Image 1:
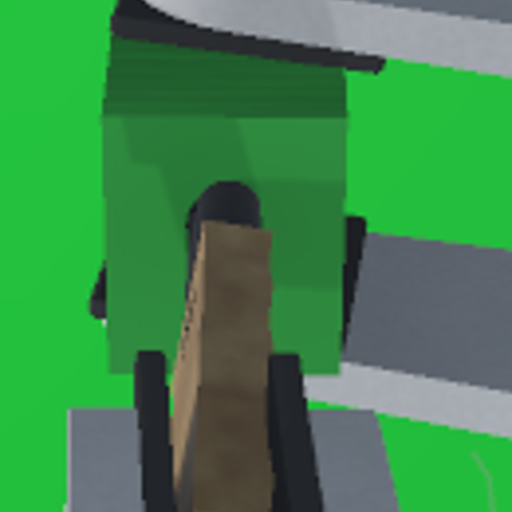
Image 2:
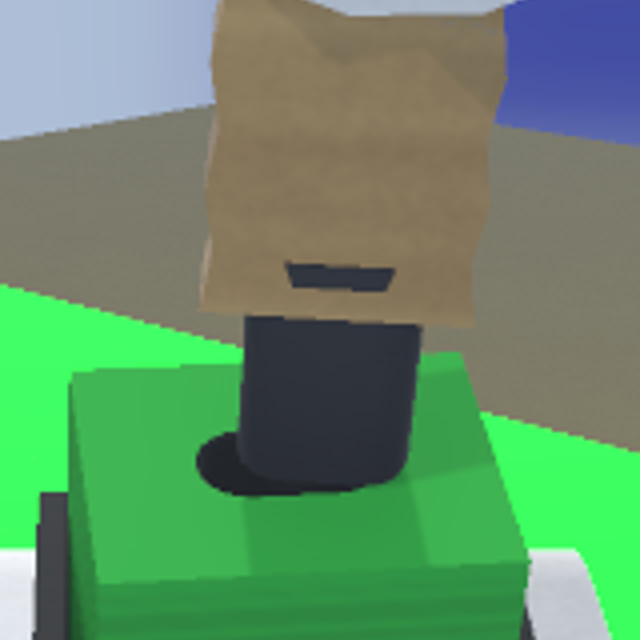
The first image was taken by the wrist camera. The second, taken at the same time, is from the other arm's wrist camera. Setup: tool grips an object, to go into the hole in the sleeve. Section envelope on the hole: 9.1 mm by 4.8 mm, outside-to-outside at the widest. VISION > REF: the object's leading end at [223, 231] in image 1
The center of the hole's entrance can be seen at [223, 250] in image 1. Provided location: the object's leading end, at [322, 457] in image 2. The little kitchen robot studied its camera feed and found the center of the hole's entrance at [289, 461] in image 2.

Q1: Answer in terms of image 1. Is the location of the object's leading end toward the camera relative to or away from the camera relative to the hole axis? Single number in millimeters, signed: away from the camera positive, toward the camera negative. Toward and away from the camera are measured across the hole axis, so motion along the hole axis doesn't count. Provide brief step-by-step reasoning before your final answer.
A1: Image 1: tip at [223, 231], hole at [223, 250]
Image 2: tip at [322, 457], hole at [289, 461]
Let g be the gap along the axis, d the offset away from image 1's camera, and s the offset to the right in image 1
s ≈ -0.1 mm
In image 1 it looks -1.3 mm out along the axis: 0.51 g + 0.86 d = -1.3
In image 2 it looks 0.3 mm out along the axis: 0.77 g - 0.11 d - 0.63 s = 0.3
Solving: g = 0.1 mm, d = -1.6 mm
=> -1.6
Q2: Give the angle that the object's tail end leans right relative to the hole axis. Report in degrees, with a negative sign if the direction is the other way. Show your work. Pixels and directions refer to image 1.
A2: Tip at [223, 231]
30 mm back along its center line: [215, 489]
If it were straight, that would be at [215, 489]
The difference has a component of 0.0 px right
At about 17.16 px/mm, that's 0.0 / 17.16 = 0.0 mm
Its tail end leans asin(0.0 / 30) = 0° that way
=> 0
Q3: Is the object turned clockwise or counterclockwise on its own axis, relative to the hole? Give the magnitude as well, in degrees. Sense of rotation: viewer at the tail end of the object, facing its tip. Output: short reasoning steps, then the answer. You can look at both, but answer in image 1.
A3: Across its tip, its midline runs from [194, 226] to [252, 235]
Matched to the hole, that would run from [194, 230] to [253, 231]
So it's rolled about 10° clockwise
=> Clockwise, 10°
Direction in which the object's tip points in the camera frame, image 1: [0.08, -0.51, 0.86]
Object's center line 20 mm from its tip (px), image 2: [352, 115]
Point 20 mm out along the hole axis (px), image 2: [316, 120]
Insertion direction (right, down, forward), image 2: [-0.01, 0.79, 0.61]
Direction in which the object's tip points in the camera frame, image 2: [-0.01, 0.79, 0.61]
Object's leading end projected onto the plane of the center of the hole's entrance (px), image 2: [321, 459]
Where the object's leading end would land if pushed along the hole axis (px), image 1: [223, 230]
